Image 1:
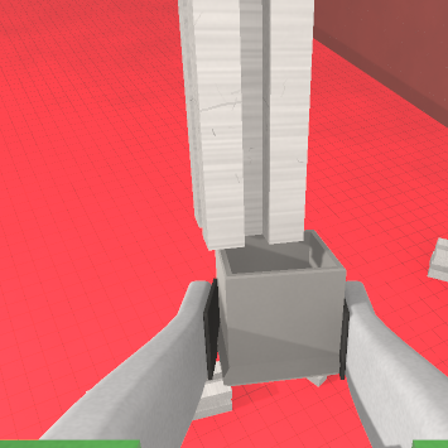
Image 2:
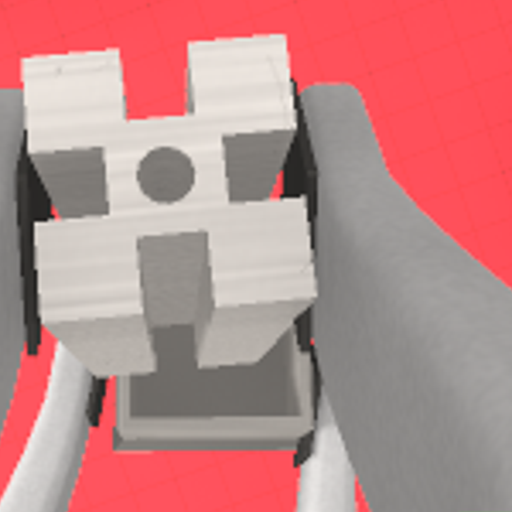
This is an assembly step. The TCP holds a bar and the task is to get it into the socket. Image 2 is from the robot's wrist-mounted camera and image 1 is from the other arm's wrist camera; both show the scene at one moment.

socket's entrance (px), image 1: [275, 250]
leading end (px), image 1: [246, 228]
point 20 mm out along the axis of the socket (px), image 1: [275, 156]
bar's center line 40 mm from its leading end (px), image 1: [241, 15]
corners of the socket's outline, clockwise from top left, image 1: [221, 236], [310, 231], [337, 266], [232, 273]
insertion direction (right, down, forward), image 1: [-0.01, 0.87, 0.49]
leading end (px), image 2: [169, 289]
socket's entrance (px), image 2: [214, 331]
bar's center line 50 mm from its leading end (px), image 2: [167, 222]
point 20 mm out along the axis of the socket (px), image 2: [219, 308]
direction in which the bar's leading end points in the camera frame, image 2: [0.01, 0.23, 0.97]
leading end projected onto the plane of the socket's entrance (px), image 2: [169, 294]
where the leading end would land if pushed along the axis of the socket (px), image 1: [246, 244]

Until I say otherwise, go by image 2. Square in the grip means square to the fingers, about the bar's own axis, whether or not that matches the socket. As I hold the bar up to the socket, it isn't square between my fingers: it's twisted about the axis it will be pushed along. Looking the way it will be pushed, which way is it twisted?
Counterclockwise

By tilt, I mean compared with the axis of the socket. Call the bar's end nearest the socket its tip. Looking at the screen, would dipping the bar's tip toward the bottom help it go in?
Yes

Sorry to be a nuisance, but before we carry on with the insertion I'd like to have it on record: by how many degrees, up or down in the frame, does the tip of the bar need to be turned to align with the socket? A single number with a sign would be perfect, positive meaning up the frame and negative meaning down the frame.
-2.4°

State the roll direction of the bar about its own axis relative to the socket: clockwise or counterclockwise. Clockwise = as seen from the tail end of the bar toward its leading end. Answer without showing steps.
counterclockwise

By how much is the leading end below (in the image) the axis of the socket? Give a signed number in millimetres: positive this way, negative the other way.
-5
